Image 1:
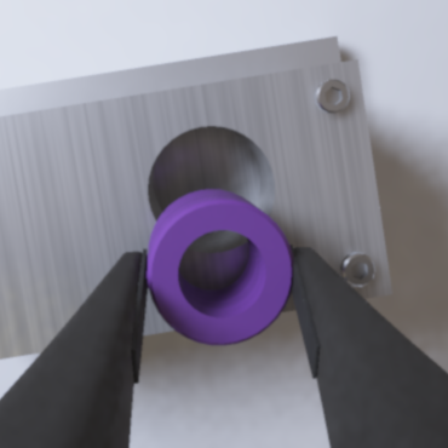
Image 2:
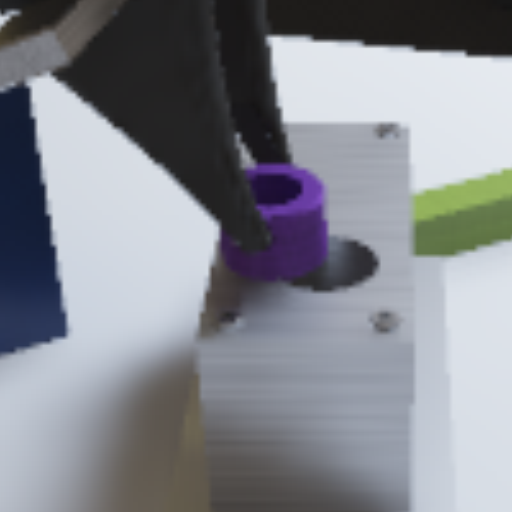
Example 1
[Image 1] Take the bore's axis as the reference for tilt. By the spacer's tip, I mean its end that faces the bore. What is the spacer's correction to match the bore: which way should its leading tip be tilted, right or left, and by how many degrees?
Right, 3 degrees
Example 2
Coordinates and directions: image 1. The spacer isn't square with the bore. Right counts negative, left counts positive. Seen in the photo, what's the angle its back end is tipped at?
-3°
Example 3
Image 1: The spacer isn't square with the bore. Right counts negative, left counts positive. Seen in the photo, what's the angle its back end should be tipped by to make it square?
3°
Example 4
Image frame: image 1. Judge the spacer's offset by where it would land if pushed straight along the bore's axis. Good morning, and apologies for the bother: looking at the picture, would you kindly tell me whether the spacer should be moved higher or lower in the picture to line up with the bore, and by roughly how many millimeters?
Higher, by 10.4 mm
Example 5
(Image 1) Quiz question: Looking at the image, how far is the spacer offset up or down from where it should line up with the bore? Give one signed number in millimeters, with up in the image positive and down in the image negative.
-10.4 mm
